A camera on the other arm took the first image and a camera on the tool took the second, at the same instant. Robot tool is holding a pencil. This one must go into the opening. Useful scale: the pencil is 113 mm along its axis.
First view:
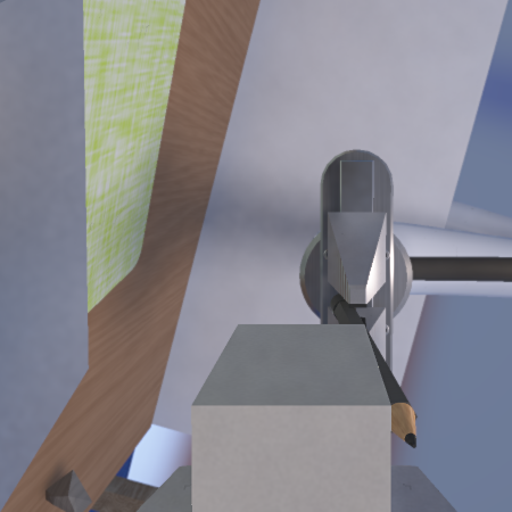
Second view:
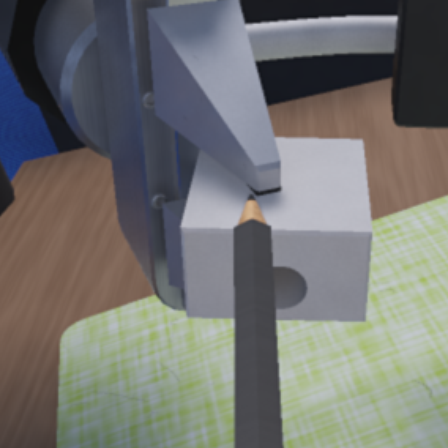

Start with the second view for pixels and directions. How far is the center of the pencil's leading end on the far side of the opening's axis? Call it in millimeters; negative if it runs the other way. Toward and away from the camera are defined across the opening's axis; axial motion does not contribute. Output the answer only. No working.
-26.5
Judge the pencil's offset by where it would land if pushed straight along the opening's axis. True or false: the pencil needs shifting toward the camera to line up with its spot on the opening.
False
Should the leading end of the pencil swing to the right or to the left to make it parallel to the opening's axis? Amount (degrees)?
5 deg right
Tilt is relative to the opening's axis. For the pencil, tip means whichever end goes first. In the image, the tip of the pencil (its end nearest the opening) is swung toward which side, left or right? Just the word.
left
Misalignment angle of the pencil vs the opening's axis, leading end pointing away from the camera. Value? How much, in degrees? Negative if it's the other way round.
-6
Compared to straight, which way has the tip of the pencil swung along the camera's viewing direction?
Toward the camera
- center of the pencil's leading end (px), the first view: [414, 446]
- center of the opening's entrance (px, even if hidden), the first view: [288, 421]
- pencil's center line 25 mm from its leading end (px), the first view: [389, 397]
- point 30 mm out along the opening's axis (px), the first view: [294, 376]
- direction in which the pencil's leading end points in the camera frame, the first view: [0.10, 0.11, -0.99]
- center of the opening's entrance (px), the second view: [280, 288]
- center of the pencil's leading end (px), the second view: [251, 195]
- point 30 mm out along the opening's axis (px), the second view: [275, 375]
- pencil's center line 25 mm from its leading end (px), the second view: [253, 271]
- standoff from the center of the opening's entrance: 2.8 mm
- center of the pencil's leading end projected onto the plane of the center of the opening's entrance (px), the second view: [252, 188]
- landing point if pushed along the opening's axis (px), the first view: [416, 452]
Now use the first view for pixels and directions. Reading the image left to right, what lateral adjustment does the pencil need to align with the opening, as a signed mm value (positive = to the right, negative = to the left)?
-26.0 mm
